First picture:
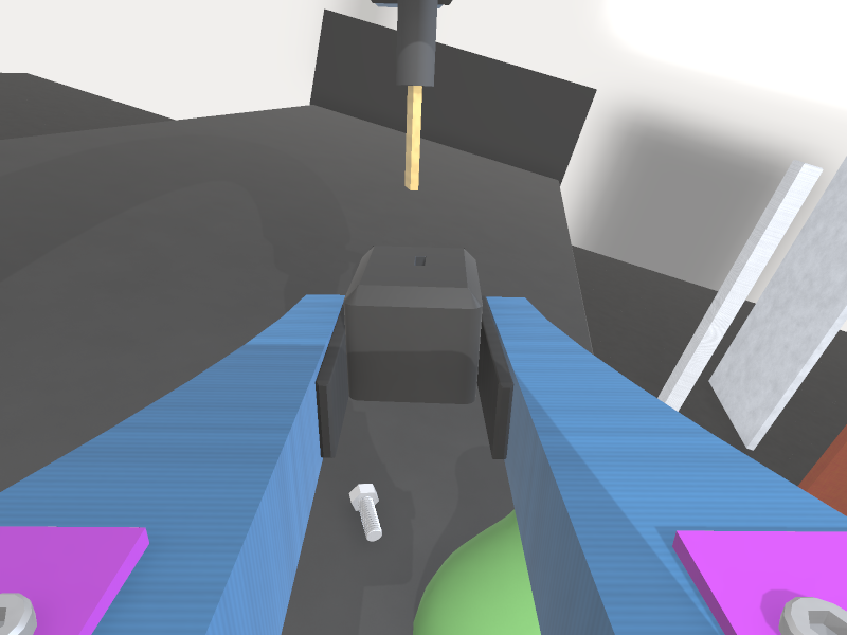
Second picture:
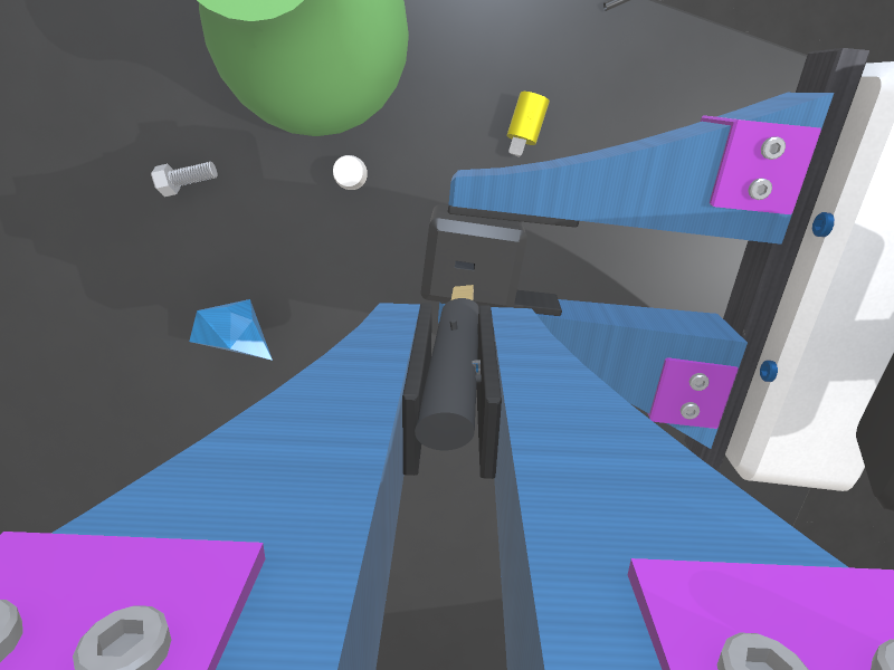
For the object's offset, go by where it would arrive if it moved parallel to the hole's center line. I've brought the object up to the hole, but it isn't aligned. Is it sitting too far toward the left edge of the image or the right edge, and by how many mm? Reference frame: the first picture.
The left edge, 1 mm
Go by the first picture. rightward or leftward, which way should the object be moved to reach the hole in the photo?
rightward
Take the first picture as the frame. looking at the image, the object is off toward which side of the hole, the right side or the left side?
the left side
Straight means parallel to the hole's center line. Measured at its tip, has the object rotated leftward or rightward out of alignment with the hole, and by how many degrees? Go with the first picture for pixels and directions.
Leftward, 1.5°
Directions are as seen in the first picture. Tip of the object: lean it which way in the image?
Right
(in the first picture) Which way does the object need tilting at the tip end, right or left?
Right
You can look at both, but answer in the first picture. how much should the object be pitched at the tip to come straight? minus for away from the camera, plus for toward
-2.5°
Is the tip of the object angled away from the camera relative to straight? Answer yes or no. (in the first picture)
no
